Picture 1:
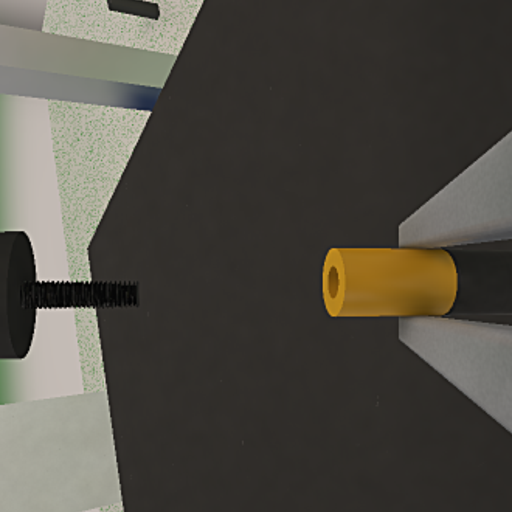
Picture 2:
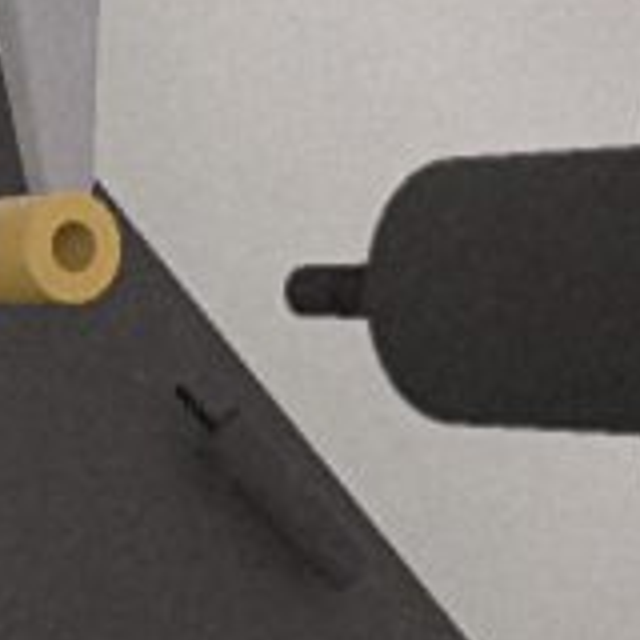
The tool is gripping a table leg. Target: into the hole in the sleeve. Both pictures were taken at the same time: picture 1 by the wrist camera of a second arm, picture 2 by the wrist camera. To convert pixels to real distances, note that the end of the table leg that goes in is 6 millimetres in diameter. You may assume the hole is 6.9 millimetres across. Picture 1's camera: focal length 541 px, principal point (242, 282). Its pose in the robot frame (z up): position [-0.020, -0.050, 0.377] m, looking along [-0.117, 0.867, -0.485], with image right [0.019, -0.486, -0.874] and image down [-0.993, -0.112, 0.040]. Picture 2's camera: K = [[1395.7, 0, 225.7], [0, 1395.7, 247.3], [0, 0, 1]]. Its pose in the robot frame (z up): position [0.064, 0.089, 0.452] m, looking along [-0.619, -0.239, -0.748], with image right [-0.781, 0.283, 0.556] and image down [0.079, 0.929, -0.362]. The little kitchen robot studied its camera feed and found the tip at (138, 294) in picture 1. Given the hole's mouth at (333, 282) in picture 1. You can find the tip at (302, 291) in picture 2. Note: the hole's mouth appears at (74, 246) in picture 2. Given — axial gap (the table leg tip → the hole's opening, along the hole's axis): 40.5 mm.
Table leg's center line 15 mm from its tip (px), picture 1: (64, 294)
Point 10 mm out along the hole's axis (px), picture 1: (286, 282)
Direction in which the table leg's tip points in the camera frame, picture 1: [0.99, 0.00, 0.16]
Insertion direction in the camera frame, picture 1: [0.99, 0.00, 0.16]
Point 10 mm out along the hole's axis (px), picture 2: (116, 244)
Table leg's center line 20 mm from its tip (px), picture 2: (438, 290)
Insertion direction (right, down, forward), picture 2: [-0.62, 0.03, 0.78]
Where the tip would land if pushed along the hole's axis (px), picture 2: (99, 292)
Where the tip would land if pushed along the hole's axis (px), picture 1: (323, 293)

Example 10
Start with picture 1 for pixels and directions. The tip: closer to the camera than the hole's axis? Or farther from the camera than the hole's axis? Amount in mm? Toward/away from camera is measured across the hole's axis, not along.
6.7 mm farther

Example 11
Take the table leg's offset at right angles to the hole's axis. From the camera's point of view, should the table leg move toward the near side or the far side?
Toward the near side.
